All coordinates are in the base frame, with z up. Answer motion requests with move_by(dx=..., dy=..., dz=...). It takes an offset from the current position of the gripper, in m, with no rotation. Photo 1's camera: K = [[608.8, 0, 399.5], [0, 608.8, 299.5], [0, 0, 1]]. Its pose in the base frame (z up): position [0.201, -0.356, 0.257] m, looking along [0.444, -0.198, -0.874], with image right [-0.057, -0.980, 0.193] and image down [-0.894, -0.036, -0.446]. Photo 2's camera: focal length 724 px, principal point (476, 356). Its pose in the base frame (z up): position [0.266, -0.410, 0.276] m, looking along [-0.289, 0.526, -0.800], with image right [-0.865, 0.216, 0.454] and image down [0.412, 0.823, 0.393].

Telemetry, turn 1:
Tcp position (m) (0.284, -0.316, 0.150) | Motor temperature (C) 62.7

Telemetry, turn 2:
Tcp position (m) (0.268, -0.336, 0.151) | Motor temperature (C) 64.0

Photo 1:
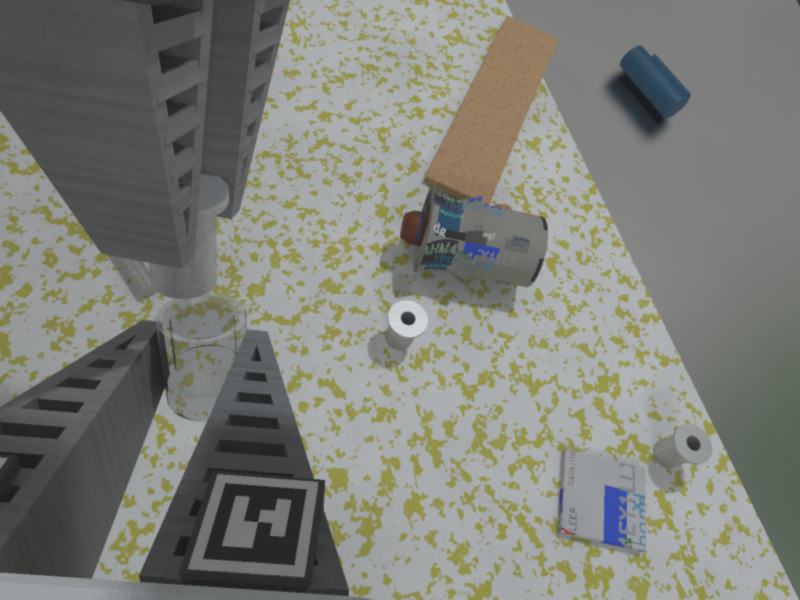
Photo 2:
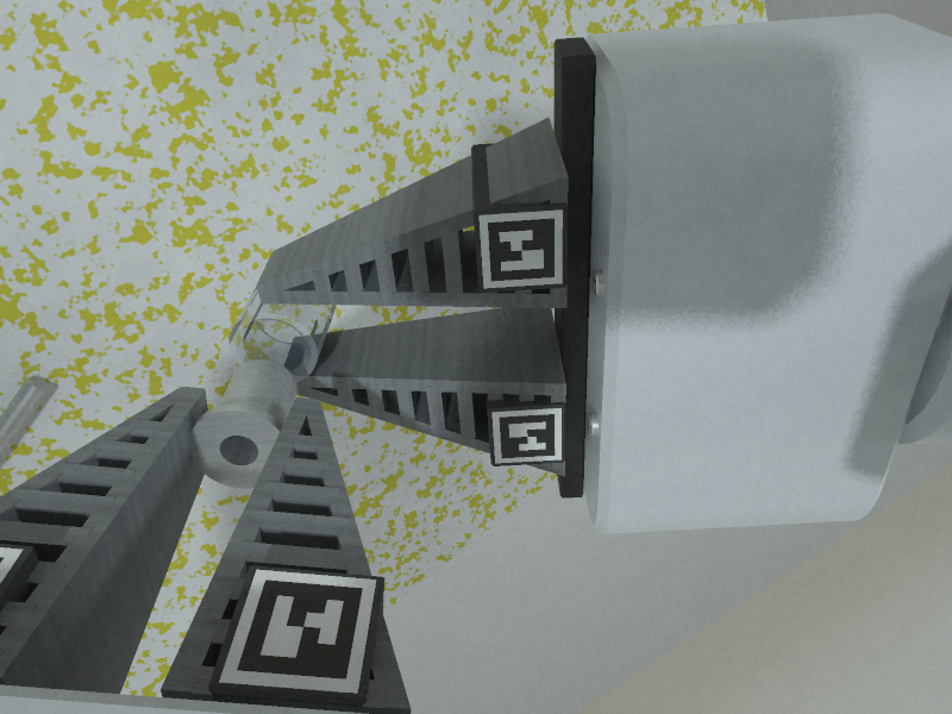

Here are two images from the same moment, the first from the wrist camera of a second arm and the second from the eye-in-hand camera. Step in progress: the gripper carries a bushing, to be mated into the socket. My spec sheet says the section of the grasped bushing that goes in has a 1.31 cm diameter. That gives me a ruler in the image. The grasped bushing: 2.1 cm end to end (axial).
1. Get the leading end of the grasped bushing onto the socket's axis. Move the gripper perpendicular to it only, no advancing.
move_by(dx=-0.001, dy=-0.003, dz=0.001)
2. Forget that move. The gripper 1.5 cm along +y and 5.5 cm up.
move_by(dx=0.000, dy=0.015, dz=0.055)
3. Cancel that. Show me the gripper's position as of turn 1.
(0.284, -0.316, 0.150)
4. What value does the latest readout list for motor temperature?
64.0 C
